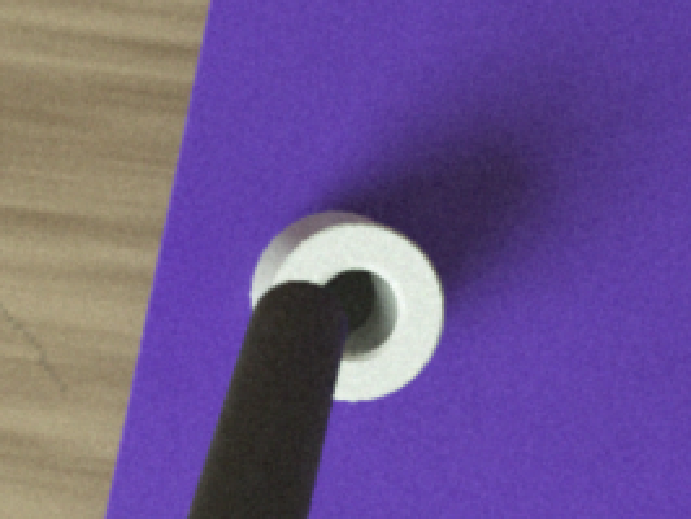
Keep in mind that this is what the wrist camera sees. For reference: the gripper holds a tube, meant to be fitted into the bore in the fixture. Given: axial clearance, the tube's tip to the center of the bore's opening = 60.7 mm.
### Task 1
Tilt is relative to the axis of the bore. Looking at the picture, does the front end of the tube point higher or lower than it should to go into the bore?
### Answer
higher
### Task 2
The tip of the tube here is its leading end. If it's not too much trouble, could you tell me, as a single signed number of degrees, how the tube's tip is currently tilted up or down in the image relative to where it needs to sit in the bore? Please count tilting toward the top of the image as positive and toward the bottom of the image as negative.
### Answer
+13°
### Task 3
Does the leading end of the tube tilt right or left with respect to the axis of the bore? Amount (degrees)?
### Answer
10° right
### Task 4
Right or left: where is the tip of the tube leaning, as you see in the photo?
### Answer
right
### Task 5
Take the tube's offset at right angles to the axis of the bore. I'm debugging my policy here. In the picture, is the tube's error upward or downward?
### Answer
Upward
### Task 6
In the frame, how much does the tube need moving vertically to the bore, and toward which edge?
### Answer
3.9 mm, toward the bottom edge
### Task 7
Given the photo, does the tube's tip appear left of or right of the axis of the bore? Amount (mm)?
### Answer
12.3 mm left
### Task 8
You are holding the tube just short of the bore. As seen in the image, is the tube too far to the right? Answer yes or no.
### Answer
No
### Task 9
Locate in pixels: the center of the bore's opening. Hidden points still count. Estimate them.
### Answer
(356, 312)
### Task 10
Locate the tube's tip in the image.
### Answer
(298, 327)
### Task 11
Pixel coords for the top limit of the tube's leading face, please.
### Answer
(298, 279)
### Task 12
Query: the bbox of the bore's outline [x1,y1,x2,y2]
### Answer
[313, 269, 399, 355]
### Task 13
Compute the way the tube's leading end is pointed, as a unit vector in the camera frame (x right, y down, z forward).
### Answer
[0.17, -0.45, 0.88]
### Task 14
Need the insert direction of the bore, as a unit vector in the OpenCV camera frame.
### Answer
[0.01, -0.24, 0.97]
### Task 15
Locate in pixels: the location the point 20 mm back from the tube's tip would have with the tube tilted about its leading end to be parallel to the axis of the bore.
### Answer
(320, 349)
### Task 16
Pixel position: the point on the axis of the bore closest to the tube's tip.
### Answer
(432, 370)
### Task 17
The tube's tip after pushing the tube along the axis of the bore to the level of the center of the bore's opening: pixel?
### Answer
(248, 277)
